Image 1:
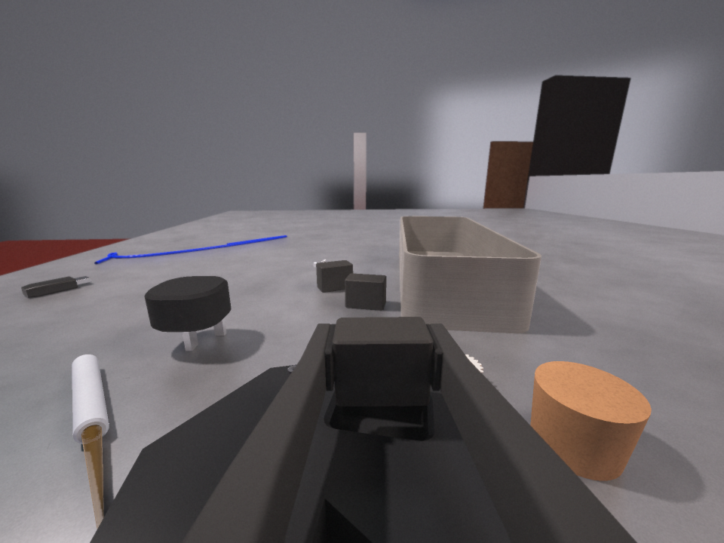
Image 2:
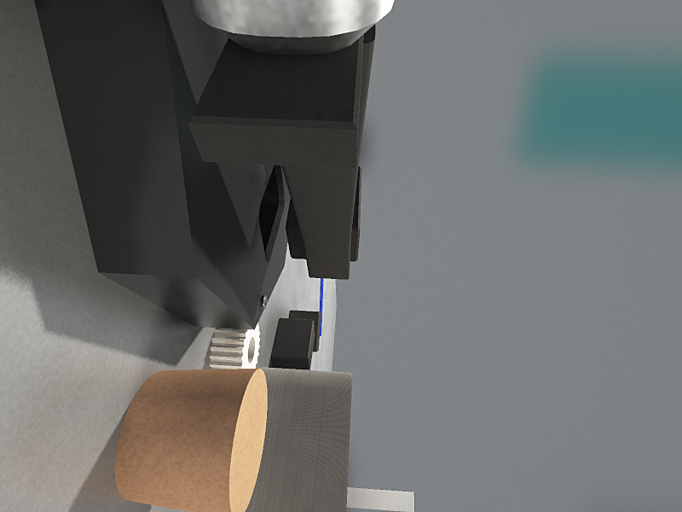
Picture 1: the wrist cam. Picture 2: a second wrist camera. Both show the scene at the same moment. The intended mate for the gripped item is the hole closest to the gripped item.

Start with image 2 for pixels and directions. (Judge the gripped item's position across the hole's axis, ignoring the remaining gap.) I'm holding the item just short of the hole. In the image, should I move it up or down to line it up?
up
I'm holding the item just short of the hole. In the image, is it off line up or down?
down
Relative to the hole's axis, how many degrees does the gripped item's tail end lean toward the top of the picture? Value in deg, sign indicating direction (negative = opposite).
0
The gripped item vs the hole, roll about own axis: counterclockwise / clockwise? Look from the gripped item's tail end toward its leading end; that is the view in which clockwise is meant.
counterclockwise
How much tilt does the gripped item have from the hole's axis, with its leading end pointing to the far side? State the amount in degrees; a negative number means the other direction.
-1
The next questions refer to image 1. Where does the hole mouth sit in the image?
(380, 407)
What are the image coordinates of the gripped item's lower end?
(381, 389)
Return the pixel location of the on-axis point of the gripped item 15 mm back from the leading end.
(381, 353)
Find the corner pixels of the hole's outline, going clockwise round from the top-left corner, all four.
(341, 384), (427, 393), (429, 437), (327, 423)
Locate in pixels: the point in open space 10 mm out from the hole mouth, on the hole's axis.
(380, 385)
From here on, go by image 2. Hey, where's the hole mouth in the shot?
(273, 207)
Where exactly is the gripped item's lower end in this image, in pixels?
(293, 210)
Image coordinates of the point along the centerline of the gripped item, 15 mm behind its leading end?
(333, 212)
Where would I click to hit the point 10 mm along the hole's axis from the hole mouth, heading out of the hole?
(299, 209)
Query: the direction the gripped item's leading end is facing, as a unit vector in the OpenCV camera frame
[-1.00, -0.05, 0.02]
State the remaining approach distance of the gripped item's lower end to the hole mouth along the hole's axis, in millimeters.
7.5 mm
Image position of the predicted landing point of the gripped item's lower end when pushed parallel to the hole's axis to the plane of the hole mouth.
(273, 209)
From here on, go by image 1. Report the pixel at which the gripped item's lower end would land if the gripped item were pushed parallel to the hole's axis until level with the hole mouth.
(380, 406)
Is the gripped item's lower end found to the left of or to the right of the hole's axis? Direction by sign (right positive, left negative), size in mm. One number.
0.1
